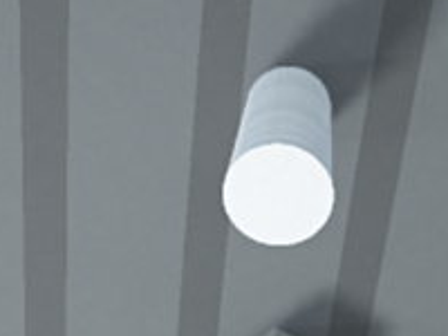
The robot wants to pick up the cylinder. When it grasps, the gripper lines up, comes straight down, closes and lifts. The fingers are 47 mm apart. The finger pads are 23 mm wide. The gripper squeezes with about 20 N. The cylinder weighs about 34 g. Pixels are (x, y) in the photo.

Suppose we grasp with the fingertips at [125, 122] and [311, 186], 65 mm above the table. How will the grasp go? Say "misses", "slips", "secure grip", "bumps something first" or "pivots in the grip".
bumps something first
